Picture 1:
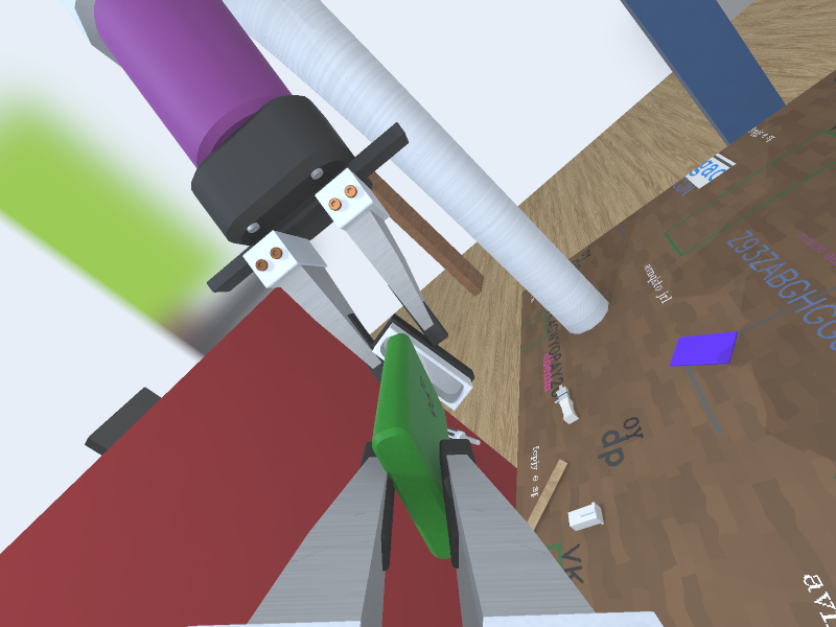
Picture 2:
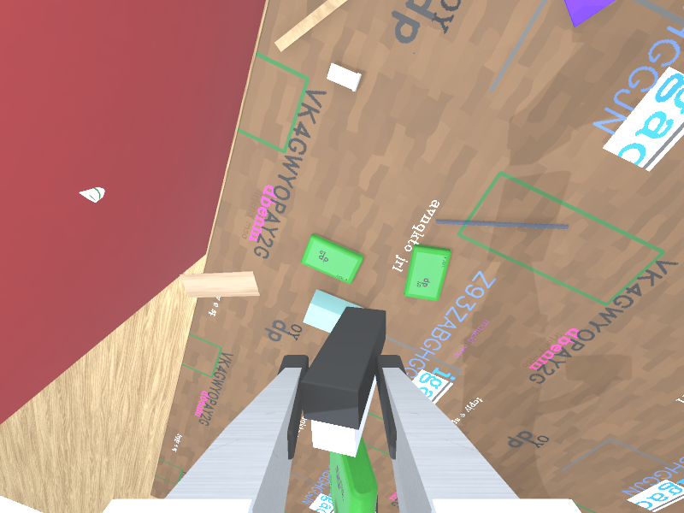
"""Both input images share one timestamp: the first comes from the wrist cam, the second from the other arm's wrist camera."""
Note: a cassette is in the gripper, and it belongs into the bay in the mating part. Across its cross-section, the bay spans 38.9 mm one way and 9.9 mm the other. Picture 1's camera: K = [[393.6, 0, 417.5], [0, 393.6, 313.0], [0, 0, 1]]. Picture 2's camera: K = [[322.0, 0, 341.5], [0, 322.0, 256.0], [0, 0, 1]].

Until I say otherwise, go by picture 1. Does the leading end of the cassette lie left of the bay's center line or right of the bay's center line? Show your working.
Tip at (416, 377), bay at (422, 369)
Gap along the axis ≈ 14.0 mm
Pushed straight in, it lands at (417, 366)
Its miss has a component of 5.2 px left
Scale that way ≈ 2.49 px/mm
Offset = 5.2 / 2.49 = 2.1 mm
Answer: Left

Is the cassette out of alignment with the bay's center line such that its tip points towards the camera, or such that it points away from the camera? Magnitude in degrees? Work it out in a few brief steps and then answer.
Tip at (416, 377)
50 mm back along its center line: (420, 469)
If it were straight, that would be at (409, 443)
The difference has a component of 26.8 px away from the camera
At about 3.84 px/mm, that's 26.8 / 3.84 = 7.0 mm
Its tail end leans asin(7.0 / 50) = 8° that way, so its tip points towards the camera
Answer: 8° towards

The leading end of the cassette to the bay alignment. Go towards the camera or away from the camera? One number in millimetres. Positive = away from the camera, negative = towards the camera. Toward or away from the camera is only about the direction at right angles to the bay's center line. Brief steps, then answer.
Picture 1: tip at (416, 377), bay at (422, 369)
Picture 2: tip at (351, 438), bay at (352, 400)
Let g be the gap along the axis, d the offset away from picture 1's camera, and s the offset to the right in picture 1
s ≈ -2.1 mm
In picture 1 it looks 3.0 mm out along the axis: 0.29 g + 0.96 d + 0.02 s = 3.0
In picture 2 it looks 12.0 mm out along the axis: 0.74 g - 0.49 d - 0.45 s = 12.0
Solving: g = 14.2 mm, d = -1.1 mm
Answer: 1.1

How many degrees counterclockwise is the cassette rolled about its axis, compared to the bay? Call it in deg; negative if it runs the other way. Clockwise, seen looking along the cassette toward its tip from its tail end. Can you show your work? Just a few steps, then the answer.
Across its tip, its midline runs from (408, 381) to (424, 374)
Matched to the bay, that would run from (411, 384) to (421, 371)
So it's rolled about 30° clockwise
Answer: -30

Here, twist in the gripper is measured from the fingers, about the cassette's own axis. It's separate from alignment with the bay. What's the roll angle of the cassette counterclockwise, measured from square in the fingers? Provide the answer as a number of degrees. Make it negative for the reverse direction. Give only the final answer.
23
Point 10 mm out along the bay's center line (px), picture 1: (422, 377)
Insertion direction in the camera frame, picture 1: [0.03, -0.15, 0.99]
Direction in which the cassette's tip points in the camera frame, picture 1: [-0.02, -0.29, 0.96]
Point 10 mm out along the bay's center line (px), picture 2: (353, 424)
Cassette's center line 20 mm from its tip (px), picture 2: (349, 473)
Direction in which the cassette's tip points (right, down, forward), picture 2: [0.02, -0.90, -0.44]
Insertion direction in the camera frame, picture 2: [-0.03, -0.95, -0.30]
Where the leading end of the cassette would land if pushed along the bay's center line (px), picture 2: (350, 405)

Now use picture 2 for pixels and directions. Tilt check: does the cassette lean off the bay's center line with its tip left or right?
Right

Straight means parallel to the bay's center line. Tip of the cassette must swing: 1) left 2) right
1
